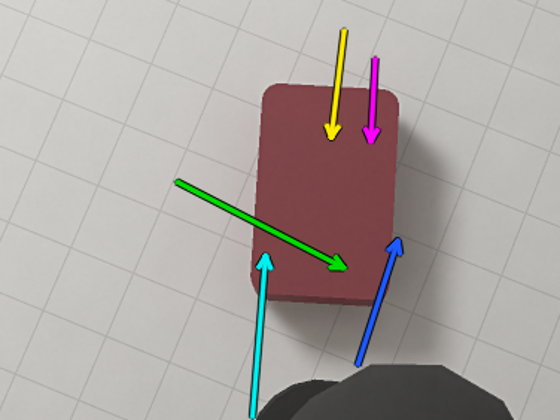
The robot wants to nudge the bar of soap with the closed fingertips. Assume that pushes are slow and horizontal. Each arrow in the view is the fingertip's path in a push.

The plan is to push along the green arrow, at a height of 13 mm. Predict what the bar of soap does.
It slides, and turns counterclockwise by about 40° (seen from above).
